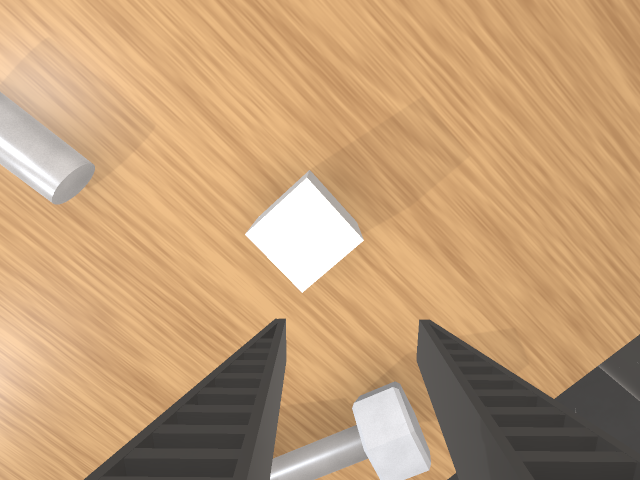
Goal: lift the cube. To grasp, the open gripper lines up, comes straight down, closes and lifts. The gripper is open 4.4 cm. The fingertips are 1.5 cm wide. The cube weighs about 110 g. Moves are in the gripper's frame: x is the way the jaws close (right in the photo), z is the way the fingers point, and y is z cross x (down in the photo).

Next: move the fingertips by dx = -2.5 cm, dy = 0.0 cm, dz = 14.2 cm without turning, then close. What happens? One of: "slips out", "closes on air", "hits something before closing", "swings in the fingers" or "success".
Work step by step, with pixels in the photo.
Open fingertips: (268, 234) and (332, 234)
Their height above the table: 1.8 cm
Way in: a finger hits the cube at (254, 235).
Answer: hits something before closing

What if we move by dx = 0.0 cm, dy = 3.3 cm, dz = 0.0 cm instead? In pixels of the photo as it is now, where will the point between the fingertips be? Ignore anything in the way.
(349, 424)

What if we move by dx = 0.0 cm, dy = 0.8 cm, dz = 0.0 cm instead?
(351, 359)

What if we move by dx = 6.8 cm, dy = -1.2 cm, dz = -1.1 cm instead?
(583, 322)

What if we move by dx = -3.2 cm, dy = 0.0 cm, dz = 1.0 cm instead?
(261, 325)
